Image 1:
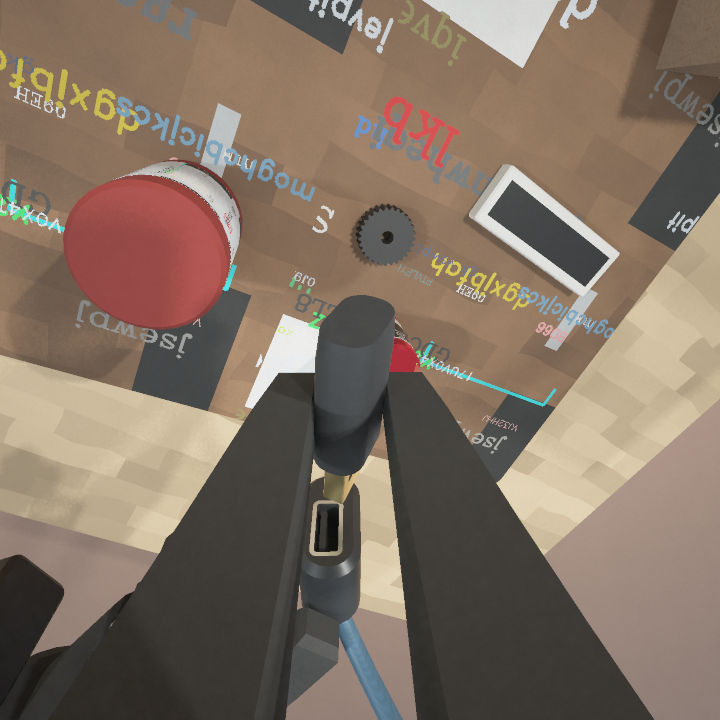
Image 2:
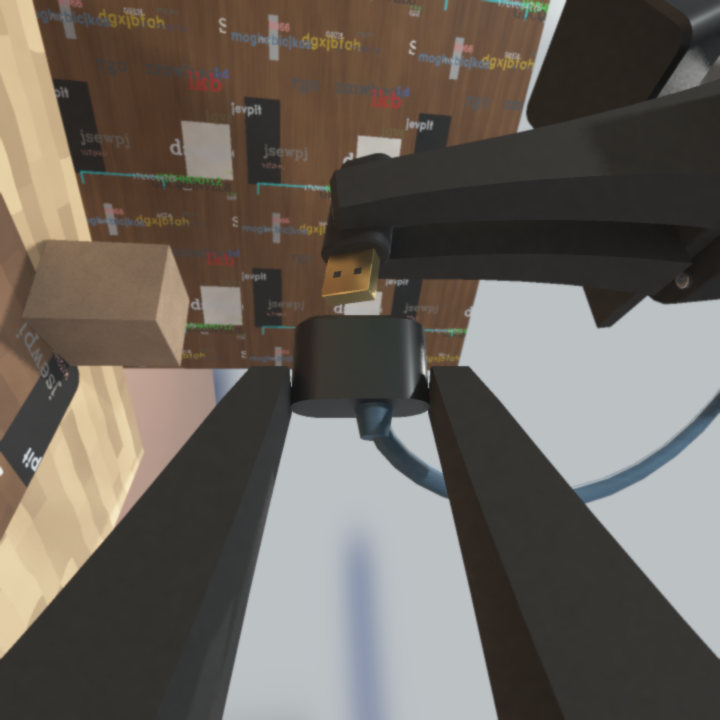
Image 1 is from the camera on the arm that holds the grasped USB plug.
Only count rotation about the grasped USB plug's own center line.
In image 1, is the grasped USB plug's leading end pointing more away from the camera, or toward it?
away
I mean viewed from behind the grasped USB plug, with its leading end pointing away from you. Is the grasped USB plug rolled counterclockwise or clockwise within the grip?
clockwise
